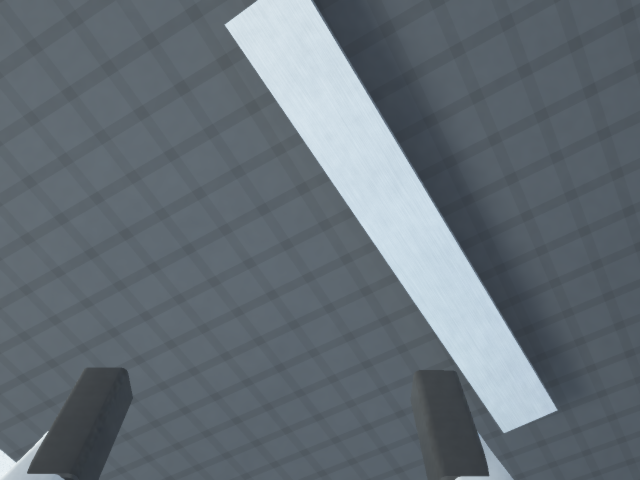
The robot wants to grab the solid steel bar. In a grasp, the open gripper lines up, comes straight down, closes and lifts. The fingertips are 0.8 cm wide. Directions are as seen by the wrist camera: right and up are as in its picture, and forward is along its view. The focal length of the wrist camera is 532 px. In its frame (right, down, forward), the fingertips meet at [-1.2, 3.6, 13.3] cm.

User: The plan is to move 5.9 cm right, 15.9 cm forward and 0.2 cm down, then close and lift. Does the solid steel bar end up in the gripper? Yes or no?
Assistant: No

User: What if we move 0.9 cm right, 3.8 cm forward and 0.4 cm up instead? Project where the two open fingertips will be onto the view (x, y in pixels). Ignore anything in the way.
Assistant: [200, 337] and [418, 339]

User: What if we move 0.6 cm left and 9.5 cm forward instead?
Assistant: [196, 323] and [359, 325]

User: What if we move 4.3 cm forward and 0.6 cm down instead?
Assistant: [177, 366] and [389, 368]
